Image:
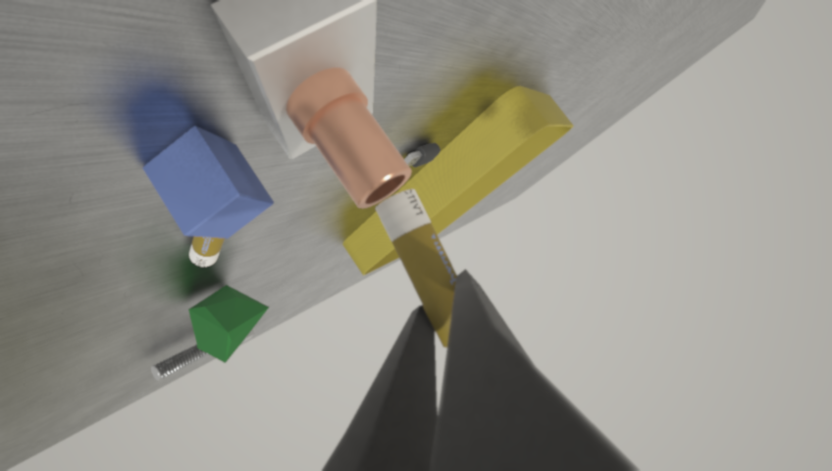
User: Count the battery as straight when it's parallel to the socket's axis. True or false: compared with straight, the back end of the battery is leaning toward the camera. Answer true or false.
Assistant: false
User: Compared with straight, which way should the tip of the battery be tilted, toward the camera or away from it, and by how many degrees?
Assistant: Away from the camera, 3°
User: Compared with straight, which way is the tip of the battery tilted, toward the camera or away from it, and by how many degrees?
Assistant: Toward the camera, 3°
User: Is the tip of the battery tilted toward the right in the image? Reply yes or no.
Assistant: yes
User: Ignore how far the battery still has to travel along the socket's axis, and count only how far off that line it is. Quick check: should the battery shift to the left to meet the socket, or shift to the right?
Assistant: It should shift to the left.
